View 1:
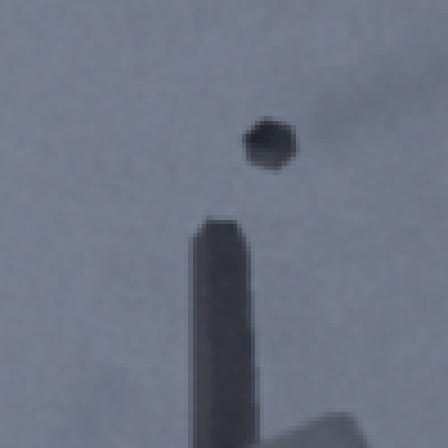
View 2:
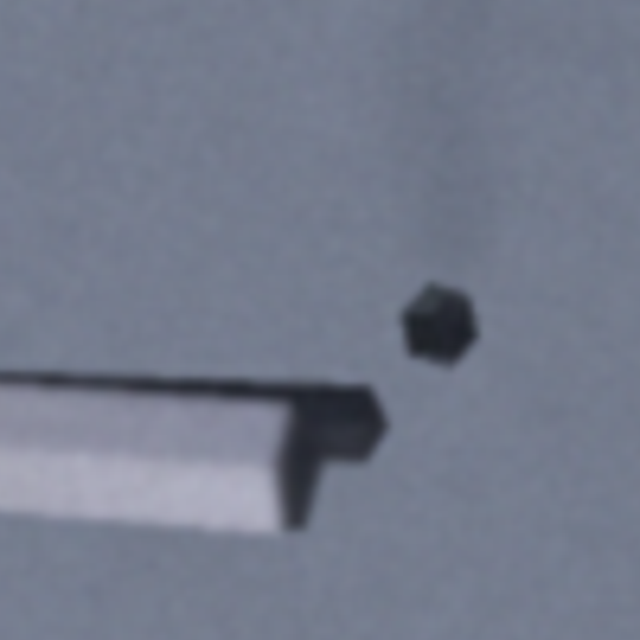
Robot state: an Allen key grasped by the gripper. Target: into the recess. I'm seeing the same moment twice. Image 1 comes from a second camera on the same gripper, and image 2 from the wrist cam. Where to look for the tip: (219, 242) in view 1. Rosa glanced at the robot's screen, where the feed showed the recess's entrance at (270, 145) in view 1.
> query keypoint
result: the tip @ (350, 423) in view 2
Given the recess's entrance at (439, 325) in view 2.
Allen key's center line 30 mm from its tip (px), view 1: (224, 401)
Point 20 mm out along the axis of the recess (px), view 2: (291, 327)
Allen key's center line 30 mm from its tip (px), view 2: (87, 420)
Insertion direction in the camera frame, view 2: [0.36, 0.06, 0.93]
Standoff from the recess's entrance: 14.3 mm
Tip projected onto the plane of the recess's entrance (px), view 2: (452, 415)
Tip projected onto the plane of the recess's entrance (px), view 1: (223, 178)
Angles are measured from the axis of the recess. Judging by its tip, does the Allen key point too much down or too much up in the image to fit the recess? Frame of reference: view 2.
down
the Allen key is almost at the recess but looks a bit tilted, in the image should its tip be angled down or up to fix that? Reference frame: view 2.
its tip should be angled up.
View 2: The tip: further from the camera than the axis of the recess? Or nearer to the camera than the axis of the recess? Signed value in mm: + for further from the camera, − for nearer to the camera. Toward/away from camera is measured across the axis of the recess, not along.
-0.5
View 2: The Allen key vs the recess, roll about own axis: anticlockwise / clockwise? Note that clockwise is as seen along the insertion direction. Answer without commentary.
Anticlockwise
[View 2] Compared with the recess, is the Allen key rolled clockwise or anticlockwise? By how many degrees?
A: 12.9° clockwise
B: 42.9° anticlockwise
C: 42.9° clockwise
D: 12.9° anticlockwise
D
